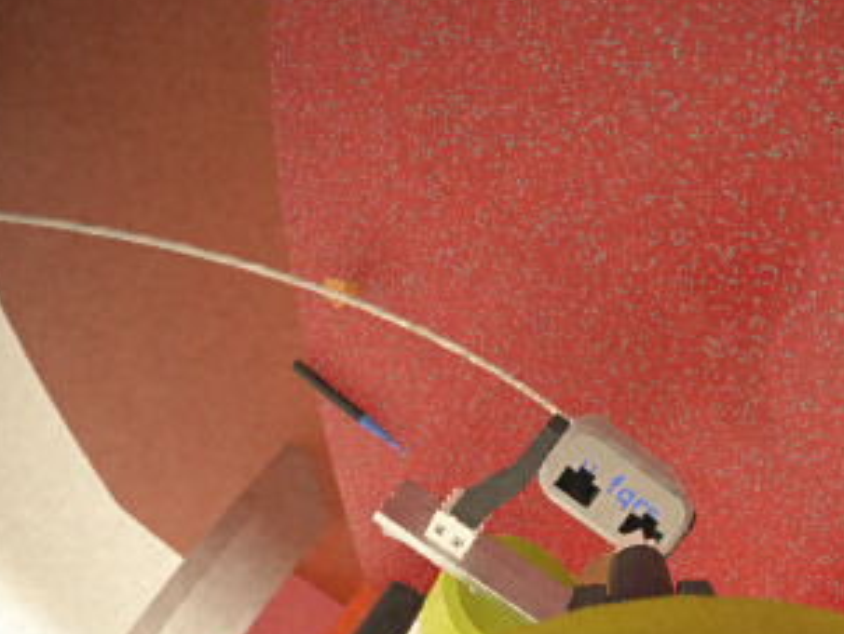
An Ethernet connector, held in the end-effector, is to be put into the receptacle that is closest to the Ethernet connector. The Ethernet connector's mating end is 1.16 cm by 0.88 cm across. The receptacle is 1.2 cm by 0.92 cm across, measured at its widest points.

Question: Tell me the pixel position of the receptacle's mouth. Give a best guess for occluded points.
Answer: [640, 532]
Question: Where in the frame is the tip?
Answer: [636, 554]
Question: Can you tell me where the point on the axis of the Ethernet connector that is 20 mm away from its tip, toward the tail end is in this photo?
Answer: [639, 579]
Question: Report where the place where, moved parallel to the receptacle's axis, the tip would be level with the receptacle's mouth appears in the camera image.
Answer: [633, 528]
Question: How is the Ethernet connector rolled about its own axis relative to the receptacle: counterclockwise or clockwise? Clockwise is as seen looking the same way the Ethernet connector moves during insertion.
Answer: Clockwise
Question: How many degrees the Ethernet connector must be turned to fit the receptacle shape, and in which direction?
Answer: 33° counterclockwise
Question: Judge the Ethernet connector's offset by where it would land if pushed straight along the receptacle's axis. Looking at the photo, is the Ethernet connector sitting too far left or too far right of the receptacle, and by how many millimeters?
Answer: Too far left, 2.0 mm
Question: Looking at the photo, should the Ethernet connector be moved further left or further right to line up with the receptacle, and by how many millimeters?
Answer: Further right, 2.0 mm
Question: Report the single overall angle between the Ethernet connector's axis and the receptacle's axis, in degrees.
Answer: 0
